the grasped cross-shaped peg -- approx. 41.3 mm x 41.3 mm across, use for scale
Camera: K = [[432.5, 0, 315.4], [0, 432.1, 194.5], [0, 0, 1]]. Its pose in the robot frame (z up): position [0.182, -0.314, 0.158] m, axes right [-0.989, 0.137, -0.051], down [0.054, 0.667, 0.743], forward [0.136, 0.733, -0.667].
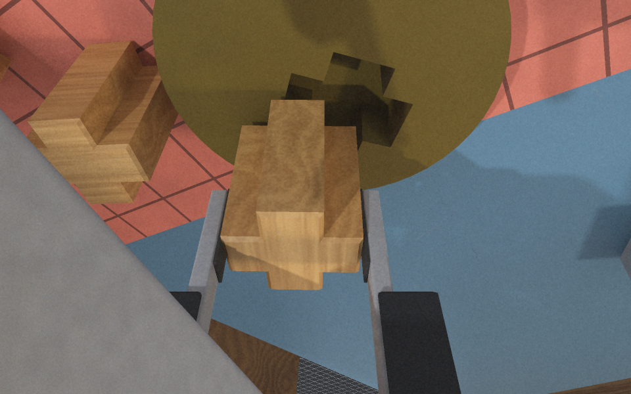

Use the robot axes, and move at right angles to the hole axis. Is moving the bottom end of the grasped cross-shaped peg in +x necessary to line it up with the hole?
No
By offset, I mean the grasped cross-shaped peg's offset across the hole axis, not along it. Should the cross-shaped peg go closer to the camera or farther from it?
Closer
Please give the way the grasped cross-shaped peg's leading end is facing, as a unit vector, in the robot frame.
[0.03, -0.02, -1.00]
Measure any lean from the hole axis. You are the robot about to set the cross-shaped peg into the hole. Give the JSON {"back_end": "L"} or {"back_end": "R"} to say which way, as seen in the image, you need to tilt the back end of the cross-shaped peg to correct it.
{"back_end": "L"}
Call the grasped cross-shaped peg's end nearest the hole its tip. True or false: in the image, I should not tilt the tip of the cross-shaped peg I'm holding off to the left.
True
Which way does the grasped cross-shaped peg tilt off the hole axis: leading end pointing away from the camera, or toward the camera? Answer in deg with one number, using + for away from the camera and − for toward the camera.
-1
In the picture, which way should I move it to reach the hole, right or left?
right
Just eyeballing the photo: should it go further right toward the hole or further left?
It should go further right.
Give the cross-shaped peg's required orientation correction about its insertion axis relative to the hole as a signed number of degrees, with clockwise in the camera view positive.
15°
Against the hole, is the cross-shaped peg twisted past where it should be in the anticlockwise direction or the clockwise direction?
anticlockwise
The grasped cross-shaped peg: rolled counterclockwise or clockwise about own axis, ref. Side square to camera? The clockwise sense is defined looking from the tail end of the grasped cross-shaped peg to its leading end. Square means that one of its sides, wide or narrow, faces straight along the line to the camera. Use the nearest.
Counterclockwise
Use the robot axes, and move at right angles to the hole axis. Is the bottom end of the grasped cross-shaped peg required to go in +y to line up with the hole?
No
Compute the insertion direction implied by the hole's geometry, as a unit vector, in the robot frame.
[0.00, 0.00, -1.00]
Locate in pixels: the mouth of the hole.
(344, 112)
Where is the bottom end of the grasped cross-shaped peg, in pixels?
(299, 142)
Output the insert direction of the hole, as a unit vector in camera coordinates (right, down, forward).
[0.05, -0.74, 0.67]
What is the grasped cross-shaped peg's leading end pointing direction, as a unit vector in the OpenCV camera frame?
[0.01, -0.75, 0.66]
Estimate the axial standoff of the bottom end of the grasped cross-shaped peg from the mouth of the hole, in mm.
4 mm
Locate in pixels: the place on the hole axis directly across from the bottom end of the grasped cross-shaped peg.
(344, 119)
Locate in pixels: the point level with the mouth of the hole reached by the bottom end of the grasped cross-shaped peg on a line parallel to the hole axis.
(300, 136)
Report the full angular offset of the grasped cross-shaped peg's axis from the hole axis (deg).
2°
